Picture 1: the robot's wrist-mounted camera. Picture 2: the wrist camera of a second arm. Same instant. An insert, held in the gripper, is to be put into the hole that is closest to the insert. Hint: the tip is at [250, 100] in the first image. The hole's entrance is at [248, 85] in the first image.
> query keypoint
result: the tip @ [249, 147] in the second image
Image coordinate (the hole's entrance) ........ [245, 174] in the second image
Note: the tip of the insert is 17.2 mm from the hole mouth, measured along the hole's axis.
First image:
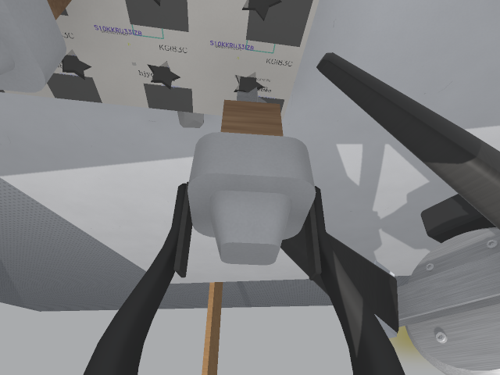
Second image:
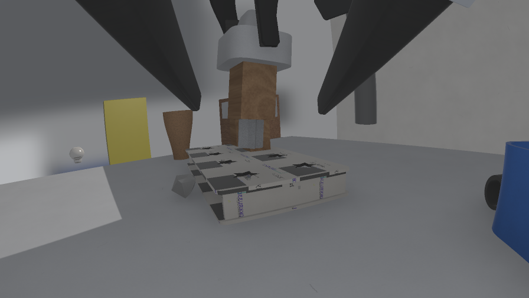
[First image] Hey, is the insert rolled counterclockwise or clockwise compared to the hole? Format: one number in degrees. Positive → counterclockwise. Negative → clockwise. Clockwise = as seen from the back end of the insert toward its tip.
2.6
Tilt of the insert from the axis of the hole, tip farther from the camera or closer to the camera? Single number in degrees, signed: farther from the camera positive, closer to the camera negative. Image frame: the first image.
5.7
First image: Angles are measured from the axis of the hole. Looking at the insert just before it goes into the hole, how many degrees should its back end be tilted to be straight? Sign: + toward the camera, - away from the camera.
-5.7°
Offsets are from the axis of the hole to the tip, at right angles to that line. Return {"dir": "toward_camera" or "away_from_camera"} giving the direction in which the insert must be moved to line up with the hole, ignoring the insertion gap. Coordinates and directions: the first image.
{"dir": "away_from_camera"}
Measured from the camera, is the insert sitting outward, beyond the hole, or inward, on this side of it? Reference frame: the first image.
Inward
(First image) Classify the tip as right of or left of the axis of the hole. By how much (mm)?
1 mm right
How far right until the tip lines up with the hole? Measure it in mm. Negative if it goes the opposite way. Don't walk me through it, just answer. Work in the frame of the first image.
-1
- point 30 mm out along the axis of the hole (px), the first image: [247, 122]
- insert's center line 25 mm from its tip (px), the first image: [250, 131]
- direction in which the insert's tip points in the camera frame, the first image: [0.00, -0.77, 0.63]
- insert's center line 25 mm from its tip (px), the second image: [250, 107]
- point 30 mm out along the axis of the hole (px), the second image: [241, 127]
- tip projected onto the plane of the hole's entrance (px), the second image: [250, 174]
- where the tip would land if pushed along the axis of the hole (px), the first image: [250, 79]
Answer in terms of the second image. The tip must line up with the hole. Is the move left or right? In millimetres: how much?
4 mm left
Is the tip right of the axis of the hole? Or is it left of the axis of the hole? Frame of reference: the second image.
right
